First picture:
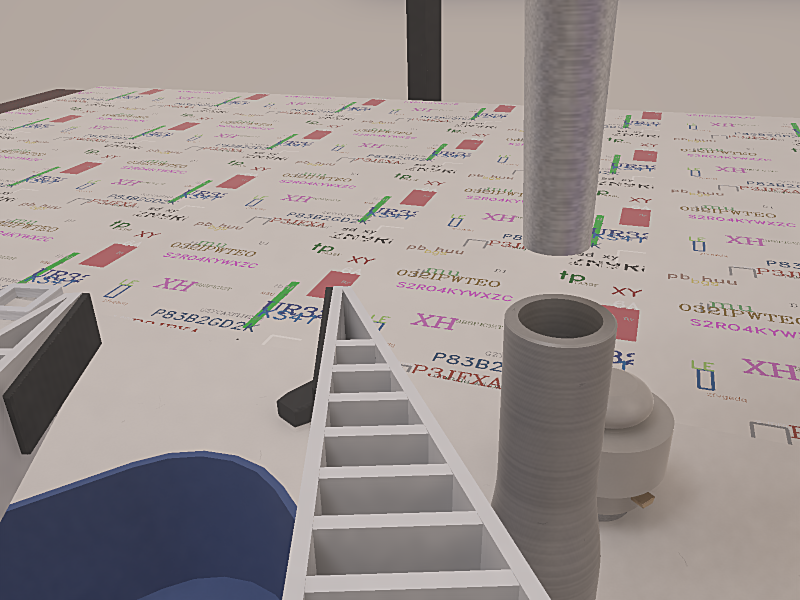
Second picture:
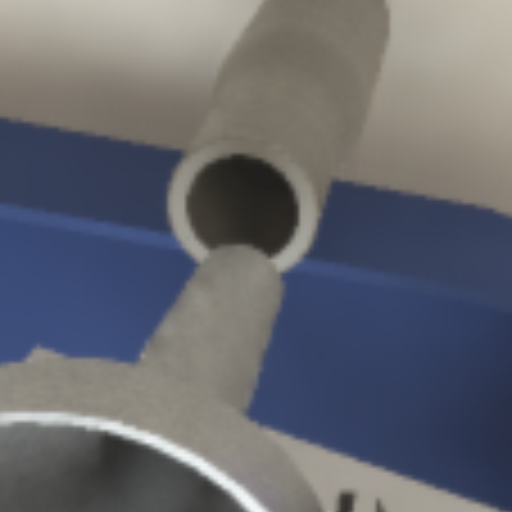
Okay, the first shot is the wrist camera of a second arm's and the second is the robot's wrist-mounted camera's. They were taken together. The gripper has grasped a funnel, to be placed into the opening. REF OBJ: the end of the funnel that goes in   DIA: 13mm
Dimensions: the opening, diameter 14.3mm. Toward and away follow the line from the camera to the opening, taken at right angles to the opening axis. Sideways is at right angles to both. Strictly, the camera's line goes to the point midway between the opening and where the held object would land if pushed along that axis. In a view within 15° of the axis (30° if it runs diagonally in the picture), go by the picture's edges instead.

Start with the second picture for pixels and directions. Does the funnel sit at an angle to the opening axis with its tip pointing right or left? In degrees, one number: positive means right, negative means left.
1
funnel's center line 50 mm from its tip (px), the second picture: (153, 470)
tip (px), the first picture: (556, 243)
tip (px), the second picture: (239, 286)
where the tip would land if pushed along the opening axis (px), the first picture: (549, 329)

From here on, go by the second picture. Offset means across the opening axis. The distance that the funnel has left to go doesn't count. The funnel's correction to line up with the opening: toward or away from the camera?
Toward

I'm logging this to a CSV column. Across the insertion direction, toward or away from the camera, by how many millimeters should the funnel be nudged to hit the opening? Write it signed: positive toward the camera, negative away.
3.5
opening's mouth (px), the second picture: (242, 210)
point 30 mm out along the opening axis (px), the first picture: (575, 143)
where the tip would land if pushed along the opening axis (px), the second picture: (255, 245)
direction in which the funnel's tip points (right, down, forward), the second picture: [0.00, -0.47, 0.88]

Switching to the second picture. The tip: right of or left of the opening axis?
right

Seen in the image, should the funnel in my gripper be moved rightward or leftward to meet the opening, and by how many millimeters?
Leftward, 3.2 mm
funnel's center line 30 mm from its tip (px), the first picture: (568, 40)
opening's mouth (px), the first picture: (560, 317)
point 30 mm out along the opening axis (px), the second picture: (206, 291)
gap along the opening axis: 15.4 mm
